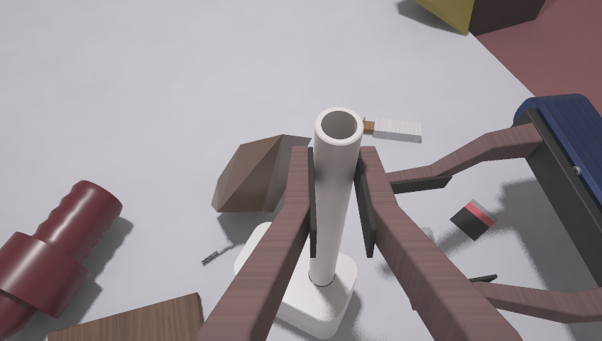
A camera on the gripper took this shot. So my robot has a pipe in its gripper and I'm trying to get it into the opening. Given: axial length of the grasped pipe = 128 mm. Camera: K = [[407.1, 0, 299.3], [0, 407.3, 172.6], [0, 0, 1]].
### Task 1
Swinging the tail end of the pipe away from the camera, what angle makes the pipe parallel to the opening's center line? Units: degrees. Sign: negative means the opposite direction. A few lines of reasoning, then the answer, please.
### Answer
If it were straight, the pipe would be seen about 21° from end-on
It's seen about 18° from end-on
Its tail end leans 21 - 18 = 3° towards the camera, so its tip points away from the camera
=> +3
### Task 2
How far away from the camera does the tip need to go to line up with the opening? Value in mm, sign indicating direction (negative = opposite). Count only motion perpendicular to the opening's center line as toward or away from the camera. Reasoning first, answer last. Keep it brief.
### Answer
Tip at (321, 273), opening at (321, 274)
Gap along the axis ≈ 0.4 mm
Pushed straight in, it lands at (321, 274)
Its miss has a component of 0.1 px away from the camera
Scale that way ≈ 1.78 px/mm
Offset = 0.1 / 1.78 = 0.1 mm
=> -0.1
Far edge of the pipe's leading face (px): (322, 261)
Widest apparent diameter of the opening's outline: 27 px
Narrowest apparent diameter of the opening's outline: 25 px
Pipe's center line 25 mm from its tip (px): (323, 257)
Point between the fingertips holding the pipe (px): (332, 160)
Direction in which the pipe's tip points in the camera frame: [0.01, 0.53, 0.85]
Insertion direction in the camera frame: [0.00, 0.57, 0.82]
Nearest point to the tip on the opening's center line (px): (321, 273)
